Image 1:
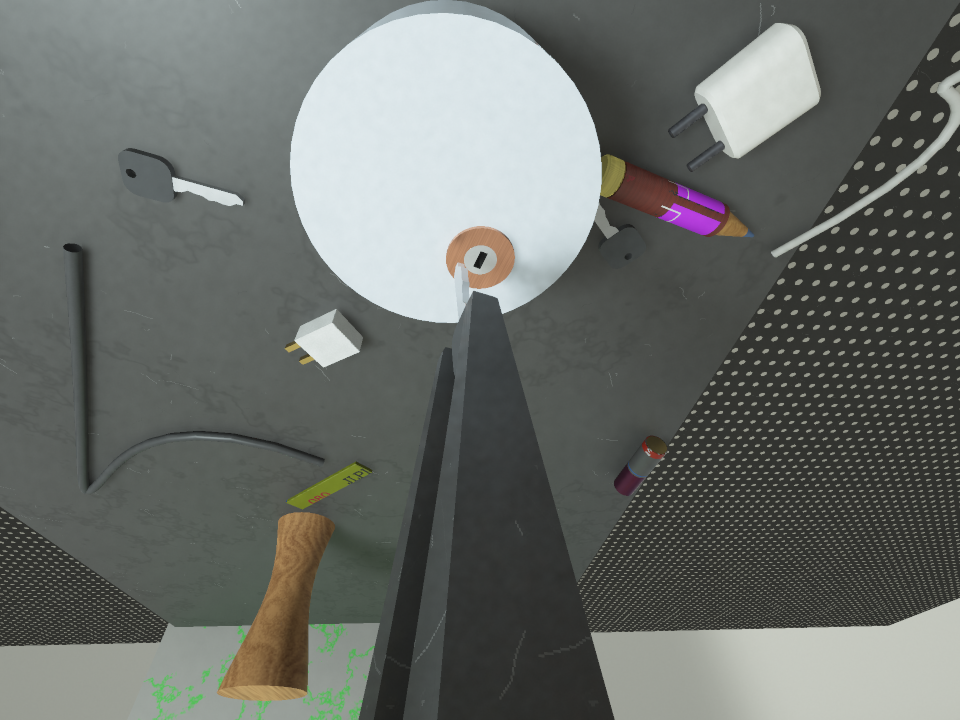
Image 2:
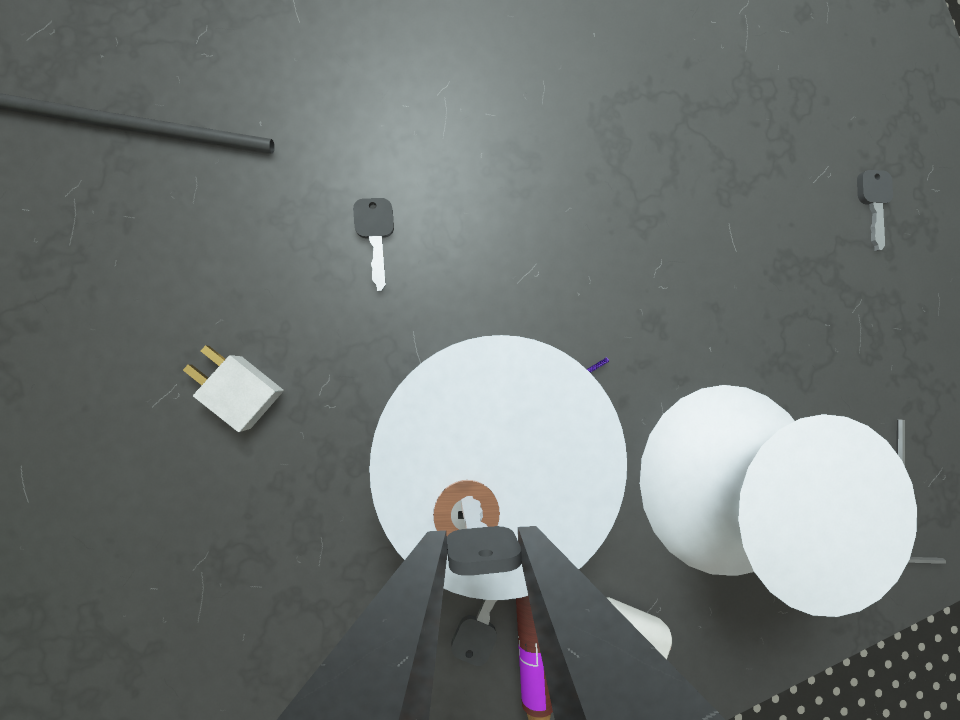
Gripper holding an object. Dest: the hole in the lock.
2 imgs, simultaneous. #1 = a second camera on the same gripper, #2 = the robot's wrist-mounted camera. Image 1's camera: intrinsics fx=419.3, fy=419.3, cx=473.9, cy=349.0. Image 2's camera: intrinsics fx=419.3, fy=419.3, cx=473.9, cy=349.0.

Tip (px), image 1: [459, 265]
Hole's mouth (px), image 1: [480, 260]
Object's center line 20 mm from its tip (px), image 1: [464, 298]
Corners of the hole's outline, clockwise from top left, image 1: [480, 251], [487, 253], [480, 269], [473, 266]
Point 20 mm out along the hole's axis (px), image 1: [483, 289]
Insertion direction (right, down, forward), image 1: [-0.04, -0.68, 0.73]
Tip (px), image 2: [469, 499]
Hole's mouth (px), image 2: [466, 514]
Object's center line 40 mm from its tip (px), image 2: [483, 549]
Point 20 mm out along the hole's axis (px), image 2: [472, 533]
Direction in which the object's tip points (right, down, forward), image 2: [-0.11, -0.01, 0.99]
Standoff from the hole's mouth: 9.5 mm
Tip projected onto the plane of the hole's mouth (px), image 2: [467, 492]
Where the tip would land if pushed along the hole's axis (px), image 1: [459, 252]
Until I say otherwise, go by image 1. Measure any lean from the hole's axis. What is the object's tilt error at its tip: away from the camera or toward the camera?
The tip is off by 2° toward the camera.
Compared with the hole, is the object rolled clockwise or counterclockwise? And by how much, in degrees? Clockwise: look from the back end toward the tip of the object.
Counterclockwise, 3°
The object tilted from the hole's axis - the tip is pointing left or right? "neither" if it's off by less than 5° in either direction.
neither
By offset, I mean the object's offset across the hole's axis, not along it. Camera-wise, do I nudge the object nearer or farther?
farther
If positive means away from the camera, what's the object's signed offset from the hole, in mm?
-4.0 mm
